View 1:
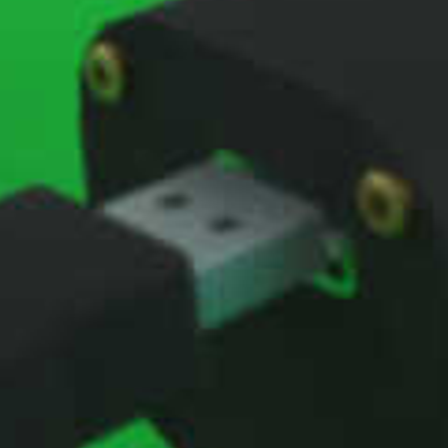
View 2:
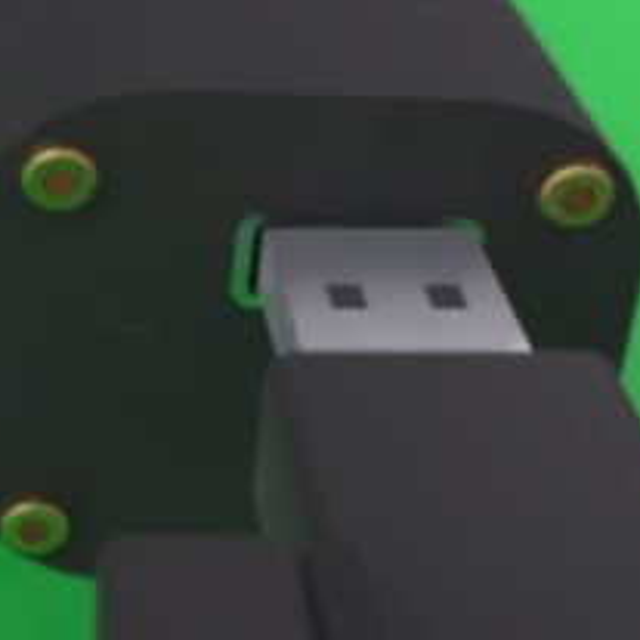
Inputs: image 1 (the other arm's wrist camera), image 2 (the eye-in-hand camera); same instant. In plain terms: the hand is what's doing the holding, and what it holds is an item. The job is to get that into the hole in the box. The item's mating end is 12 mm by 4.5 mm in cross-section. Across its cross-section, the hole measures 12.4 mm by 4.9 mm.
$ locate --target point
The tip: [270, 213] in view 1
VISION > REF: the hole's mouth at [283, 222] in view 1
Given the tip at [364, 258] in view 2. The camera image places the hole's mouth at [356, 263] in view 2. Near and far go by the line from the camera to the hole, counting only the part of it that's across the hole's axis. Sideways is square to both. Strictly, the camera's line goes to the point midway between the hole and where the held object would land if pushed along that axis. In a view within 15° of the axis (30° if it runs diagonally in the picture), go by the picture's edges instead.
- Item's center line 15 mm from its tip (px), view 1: [85, 298]
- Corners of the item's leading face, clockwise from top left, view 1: [211, 158], [326, 208], [332, 269], [218, 217]
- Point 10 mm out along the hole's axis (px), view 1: [163, 277]
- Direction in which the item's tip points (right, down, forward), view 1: [0.68, -0.31, 0.67]
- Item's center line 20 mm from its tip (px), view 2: [478, 562]
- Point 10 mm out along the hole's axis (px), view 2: [404, 393]
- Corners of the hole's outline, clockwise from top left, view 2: [254, 224], [468, 231], [455, 300], [245, 294]
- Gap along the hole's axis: 0.10 cm
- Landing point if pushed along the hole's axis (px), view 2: [359, 246]
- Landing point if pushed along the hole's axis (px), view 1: [282, 207]
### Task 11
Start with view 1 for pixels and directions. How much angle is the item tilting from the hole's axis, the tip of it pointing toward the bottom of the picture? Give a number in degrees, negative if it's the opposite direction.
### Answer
0
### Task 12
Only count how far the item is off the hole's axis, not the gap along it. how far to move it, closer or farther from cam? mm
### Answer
farther, 0.7 mm
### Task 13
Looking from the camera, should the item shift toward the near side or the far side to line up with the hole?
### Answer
Far side
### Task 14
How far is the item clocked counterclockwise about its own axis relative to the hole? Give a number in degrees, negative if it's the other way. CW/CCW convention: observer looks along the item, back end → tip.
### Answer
2
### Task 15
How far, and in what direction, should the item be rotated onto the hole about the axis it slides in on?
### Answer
2 degrees clockwise
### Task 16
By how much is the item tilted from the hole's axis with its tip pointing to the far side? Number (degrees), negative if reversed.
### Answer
0
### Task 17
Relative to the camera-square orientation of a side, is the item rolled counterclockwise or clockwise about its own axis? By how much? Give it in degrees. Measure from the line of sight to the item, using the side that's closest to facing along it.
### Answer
Clockwise, 32 deg
